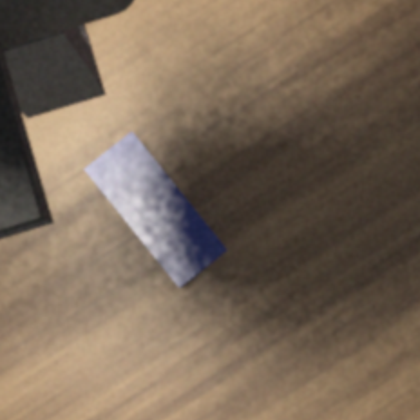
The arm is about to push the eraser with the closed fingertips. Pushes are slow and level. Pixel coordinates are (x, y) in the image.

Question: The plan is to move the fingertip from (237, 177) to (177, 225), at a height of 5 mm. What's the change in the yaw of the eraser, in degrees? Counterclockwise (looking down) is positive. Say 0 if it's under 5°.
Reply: -22
